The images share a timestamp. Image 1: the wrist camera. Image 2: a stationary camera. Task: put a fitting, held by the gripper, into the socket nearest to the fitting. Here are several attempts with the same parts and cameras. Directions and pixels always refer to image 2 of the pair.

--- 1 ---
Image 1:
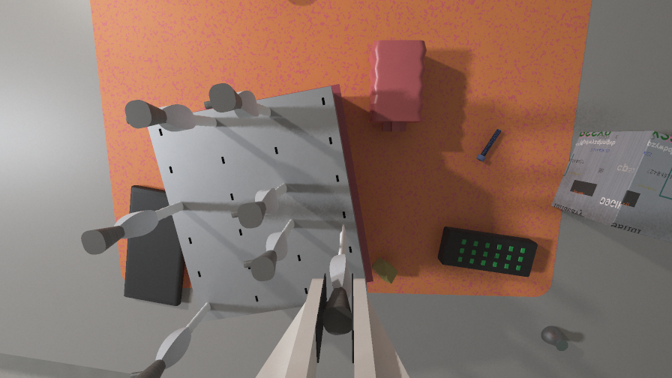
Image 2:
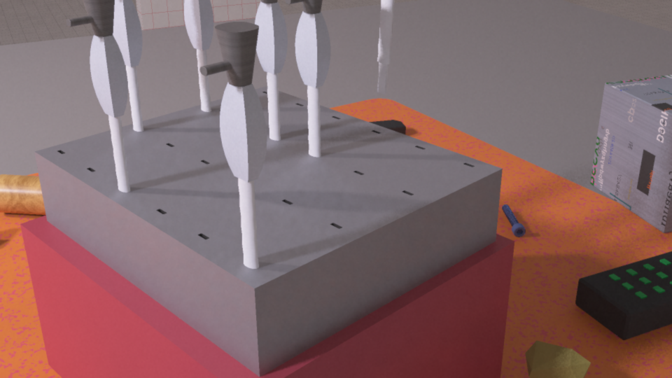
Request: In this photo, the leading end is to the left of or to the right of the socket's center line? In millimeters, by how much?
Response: right, 2.1 mm
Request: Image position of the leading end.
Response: (381, 92)
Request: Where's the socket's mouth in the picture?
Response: (376, 131)

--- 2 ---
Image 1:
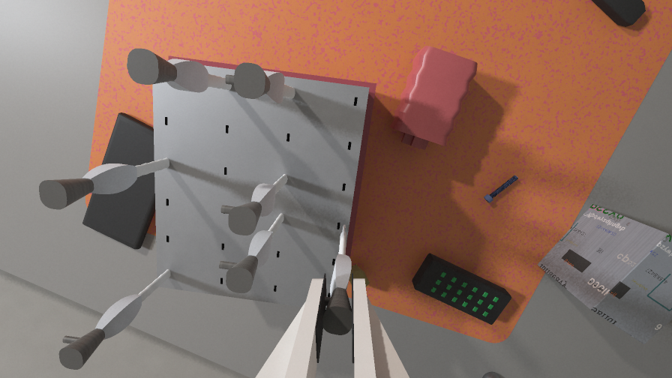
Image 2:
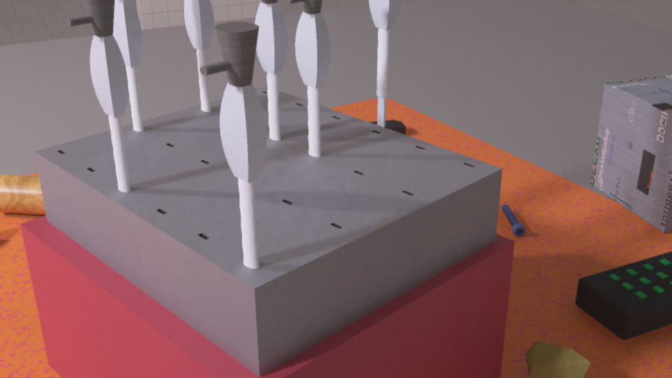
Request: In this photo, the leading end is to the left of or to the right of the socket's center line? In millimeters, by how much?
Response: right, 2.2 mm
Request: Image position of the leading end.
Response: (381, 125)
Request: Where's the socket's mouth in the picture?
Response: (376, 131)

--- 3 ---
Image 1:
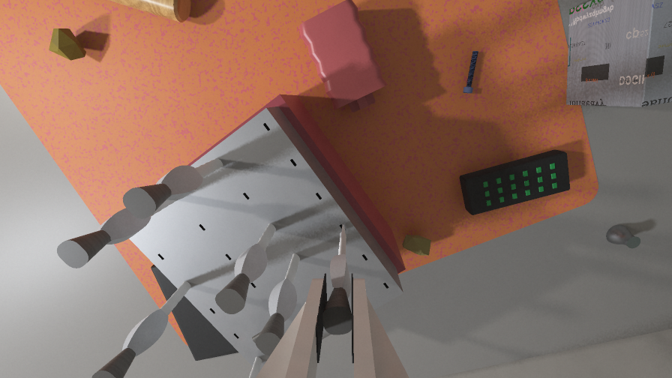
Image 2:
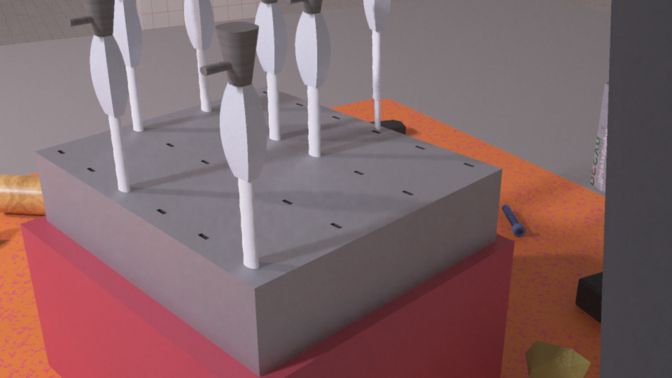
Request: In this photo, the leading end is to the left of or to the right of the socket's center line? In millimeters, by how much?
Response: right, 0.6 mm
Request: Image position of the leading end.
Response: (377, 128)
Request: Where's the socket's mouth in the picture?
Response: (376, 131)

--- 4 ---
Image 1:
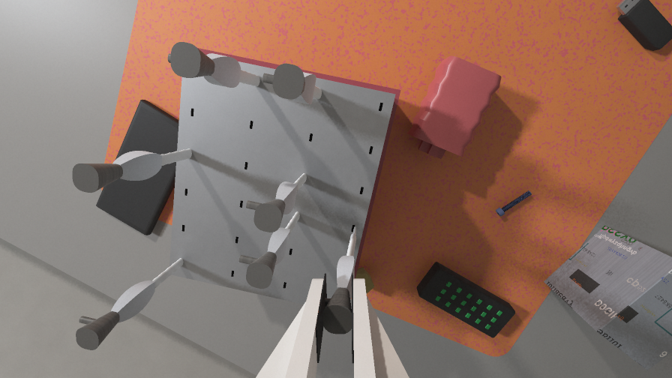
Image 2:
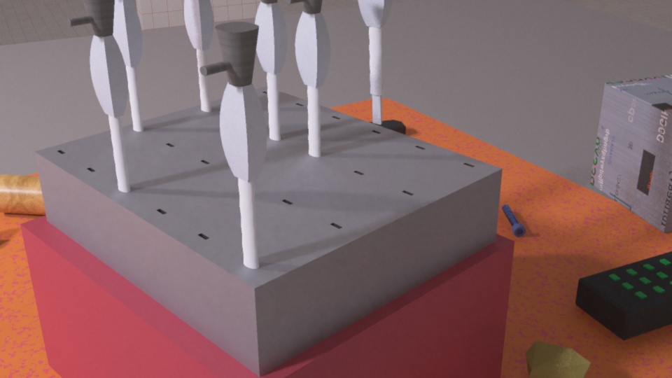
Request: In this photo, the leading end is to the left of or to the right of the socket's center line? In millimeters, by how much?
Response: right, 0.4 mm
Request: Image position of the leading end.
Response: (377, 123)
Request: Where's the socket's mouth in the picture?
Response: (376, 131)
